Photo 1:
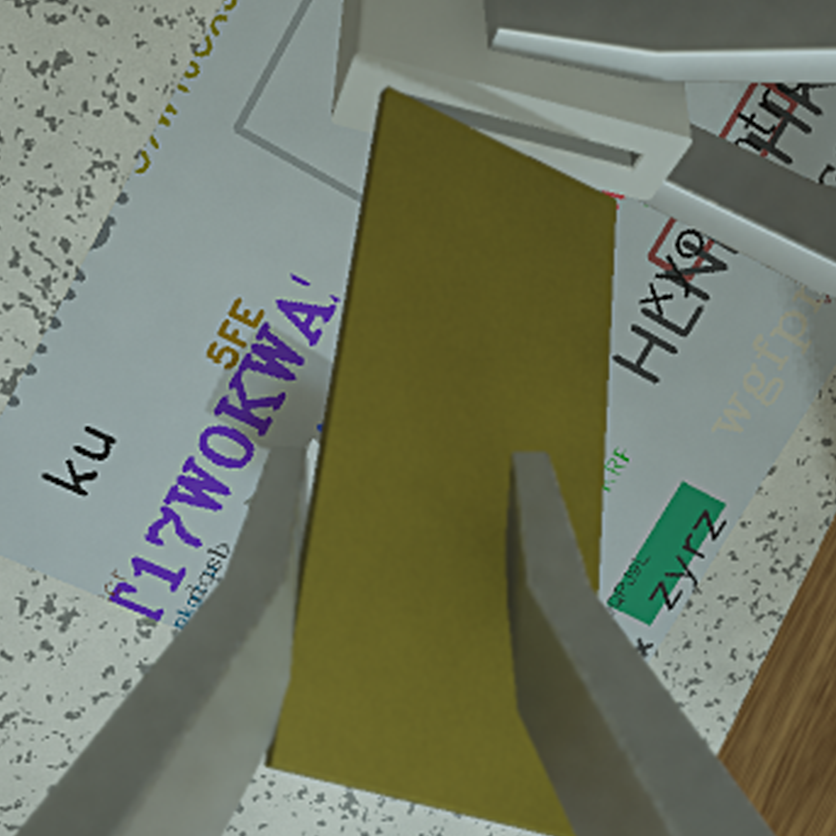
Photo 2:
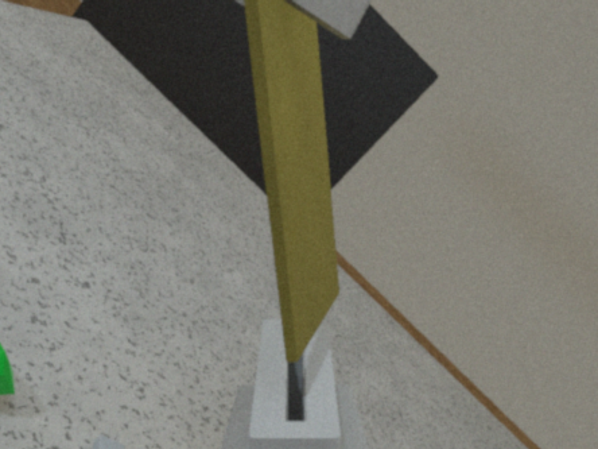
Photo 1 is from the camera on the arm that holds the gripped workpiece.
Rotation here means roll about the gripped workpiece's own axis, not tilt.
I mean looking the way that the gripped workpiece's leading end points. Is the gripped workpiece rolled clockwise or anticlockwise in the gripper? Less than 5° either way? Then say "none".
clockwise
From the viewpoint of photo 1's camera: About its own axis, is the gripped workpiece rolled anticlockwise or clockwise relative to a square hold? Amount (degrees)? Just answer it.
clockwise, 30°
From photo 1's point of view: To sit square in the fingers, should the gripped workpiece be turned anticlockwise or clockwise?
anticlockwise
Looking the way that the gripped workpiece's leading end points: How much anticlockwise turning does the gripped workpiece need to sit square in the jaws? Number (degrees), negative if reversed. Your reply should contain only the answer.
+30
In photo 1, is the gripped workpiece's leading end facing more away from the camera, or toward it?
away
